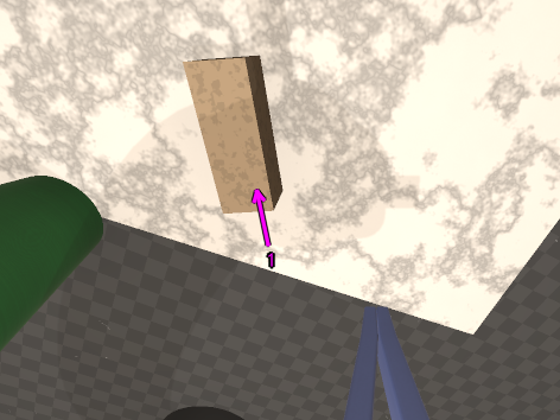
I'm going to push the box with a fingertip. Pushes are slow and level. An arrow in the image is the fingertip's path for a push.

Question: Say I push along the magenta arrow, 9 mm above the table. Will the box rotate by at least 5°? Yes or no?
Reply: No
